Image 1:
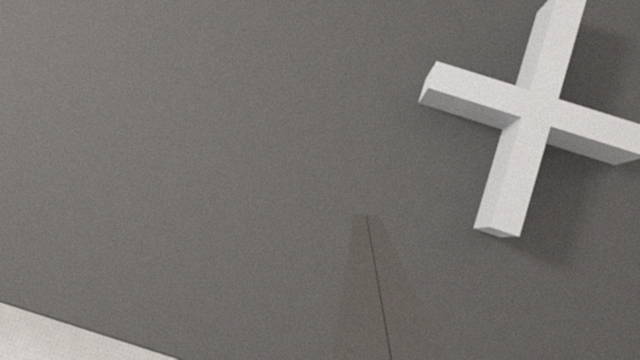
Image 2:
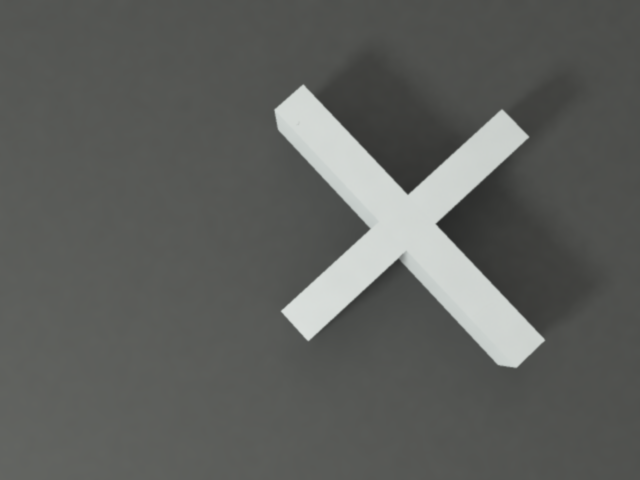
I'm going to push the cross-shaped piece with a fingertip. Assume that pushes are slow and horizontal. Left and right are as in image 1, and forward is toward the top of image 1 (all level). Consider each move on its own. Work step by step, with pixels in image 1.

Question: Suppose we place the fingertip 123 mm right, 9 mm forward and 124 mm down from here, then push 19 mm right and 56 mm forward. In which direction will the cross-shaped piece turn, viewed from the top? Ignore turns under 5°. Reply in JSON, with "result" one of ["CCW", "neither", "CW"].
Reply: Center of mass: (529, 115)
Path: (579, 222) to (607, 118)
Looking along the push, its line passes 43 mm right of the center of mass.
Pushing on the right turns it counterclockwise.
Answer: {"result": "CCW"}

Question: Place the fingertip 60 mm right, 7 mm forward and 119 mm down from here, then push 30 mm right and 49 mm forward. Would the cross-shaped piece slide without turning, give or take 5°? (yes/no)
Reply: Center of mass: (529, 115)
Path: (463, 225) to (516, 133)
The line of the push goes through the center of mass.
The fingertip meets that side 77° from head-on, so it slides along it, and the force ends up right of the center of mass.
That turns it counterclockwise.
Answer: no
